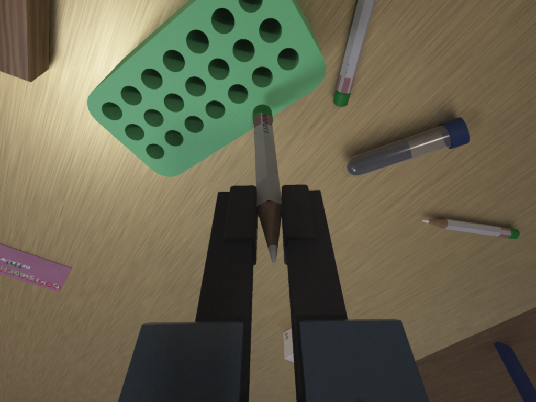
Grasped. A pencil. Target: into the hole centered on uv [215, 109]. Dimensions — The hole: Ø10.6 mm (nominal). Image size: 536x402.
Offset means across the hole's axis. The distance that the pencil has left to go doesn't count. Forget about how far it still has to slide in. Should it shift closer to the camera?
No
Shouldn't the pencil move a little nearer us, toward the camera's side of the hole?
No
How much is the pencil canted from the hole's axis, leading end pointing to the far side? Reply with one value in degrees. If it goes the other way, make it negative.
0
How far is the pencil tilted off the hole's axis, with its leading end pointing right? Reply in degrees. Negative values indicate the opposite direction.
-2
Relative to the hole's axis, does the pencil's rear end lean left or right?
Right
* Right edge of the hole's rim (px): [225, 111]
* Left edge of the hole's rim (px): [205, 108]
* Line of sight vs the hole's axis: 27°
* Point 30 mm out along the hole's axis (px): [208, 139]
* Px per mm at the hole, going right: 1.9
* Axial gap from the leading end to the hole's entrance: 0.0082 m
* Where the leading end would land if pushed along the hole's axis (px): [262, 105]
